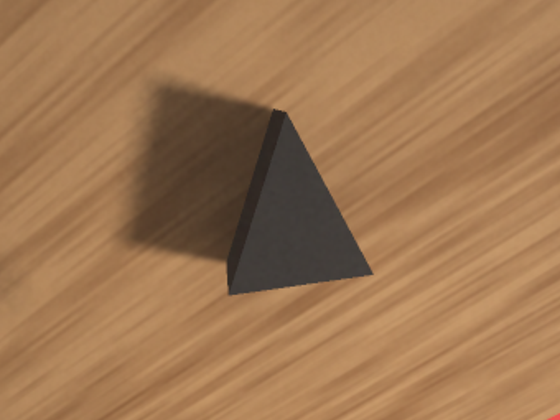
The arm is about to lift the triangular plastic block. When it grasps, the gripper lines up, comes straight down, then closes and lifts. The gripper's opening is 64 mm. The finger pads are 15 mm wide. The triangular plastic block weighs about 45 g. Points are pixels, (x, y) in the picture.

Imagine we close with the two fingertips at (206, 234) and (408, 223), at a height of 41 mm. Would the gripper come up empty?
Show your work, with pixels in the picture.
Way in: clear.
Between the pads: nothing. They close 3 mm short of it.
Answer: Yes
